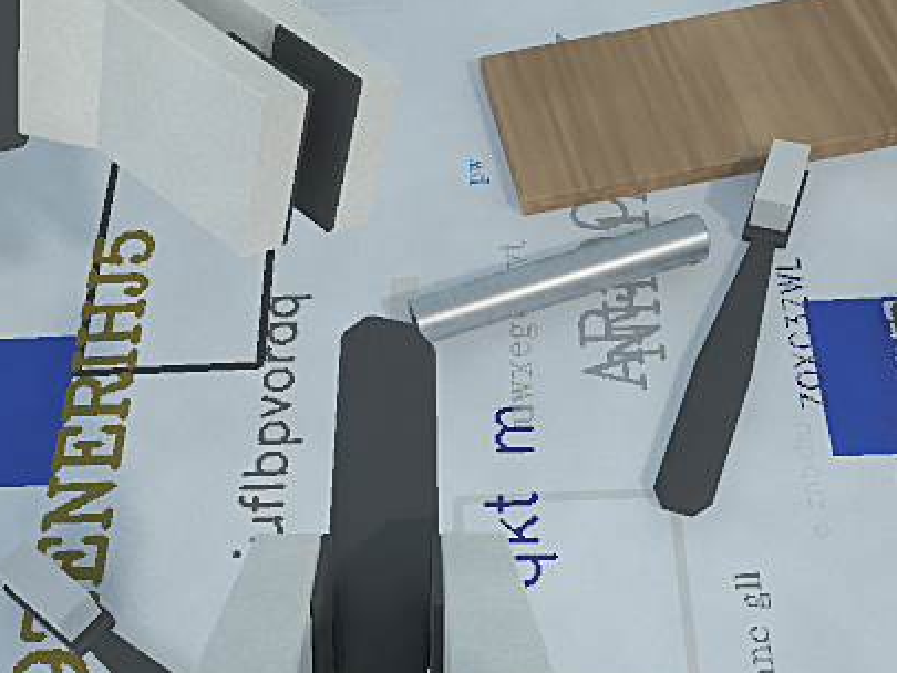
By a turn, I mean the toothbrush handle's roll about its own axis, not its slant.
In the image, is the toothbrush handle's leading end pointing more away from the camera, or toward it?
Away
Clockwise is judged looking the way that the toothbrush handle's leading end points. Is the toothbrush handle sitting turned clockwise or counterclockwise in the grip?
Clockwise
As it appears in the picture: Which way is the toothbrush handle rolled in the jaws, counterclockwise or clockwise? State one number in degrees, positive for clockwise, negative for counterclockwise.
16
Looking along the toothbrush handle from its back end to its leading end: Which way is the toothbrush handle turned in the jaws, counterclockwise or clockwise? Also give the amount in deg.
16° clockwise
